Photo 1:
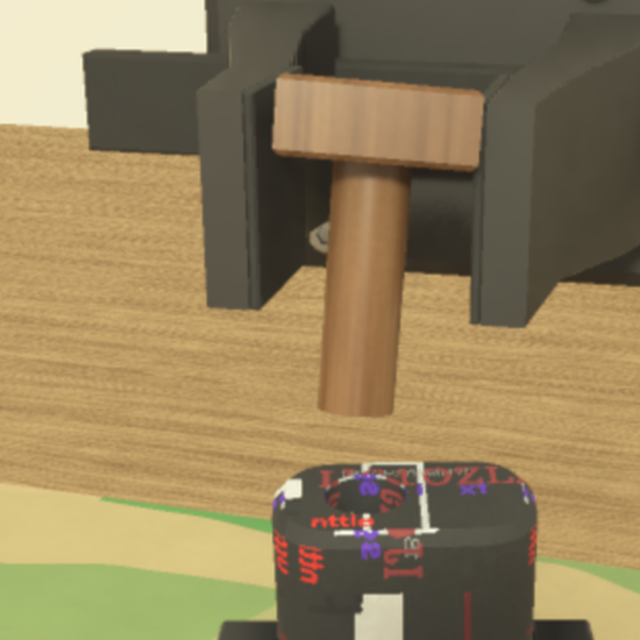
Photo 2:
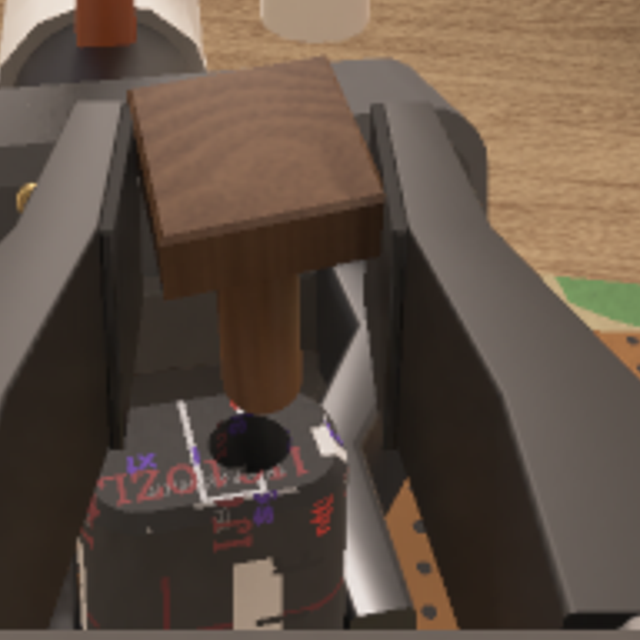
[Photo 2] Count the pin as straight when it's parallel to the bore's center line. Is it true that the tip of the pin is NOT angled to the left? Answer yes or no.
yes
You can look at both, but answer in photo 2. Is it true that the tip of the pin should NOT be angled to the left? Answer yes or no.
no
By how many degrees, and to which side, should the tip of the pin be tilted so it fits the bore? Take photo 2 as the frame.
2° to the left
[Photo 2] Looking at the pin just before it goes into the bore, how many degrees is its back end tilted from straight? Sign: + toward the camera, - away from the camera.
+15°
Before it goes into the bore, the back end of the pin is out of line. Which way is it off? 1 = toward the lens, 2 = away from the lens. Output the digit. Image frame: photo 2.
1
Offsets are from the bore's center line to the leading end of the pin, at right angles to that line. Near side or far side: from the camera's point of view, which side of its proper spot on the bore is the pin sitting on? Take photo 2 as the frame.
Near side
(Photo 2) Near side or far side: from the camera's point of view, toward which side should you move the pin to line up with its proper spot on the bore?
Far side
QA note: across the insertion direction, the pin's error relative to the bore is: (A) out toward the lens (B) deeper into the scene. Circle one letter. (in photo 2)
A
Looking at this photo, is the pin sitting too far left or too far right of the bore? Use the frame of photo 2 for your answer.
It's sitting too far right.
